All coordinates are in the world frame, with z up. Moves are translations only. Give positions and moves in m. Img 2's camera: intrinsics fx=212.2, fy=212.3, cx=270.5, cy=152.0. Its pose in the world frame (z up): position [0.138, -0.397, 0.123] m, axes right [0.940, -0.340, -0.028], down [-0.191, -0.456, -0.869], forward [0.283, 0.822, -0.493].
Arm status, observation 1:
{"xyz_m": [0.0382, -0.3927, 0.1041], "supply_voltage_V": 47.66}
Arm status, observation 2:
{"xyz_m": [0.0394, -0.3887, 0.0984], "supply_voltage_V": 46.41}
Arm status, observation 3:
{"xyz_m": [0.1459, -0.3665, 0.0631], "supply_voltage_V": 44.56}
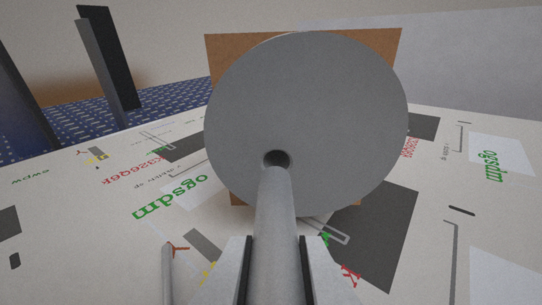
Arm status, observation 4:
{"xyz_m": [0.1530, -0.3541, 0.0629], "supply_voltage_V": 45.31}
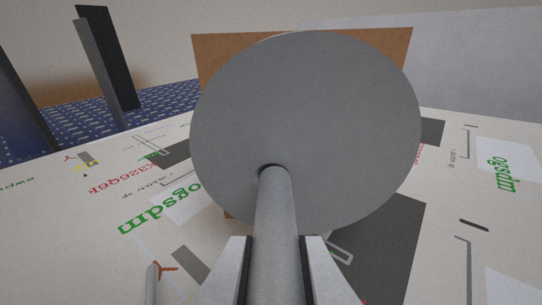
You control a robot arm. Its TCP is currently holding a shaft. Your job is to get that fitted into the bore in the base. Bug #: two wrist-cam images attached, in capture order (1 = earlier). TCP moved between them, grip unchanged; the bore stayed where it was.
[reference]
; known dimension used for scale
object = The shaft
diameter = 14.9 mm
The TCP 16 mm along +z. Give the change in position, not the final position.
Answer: [0.0000, 0.0000, 0.0160]
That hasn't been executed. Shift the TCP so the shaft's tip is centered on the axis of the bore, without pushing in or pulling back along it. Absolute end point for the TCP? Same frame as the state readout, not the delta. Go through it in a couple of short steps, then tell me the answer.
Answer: Now at [0.1530, -0.3541, 0.0629]
Move by [-0.0013, 0.0005, -0.0015]
x: 0.1530 - 0.0013 = 0.1517
y: -0.3541 + 0.0005 = -0.3536
z: 0.0629 - 0.0015 = 0.0614
Answer: [0.1517, -0.3536, 0.0614]
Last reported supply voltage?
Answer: 45.31 V
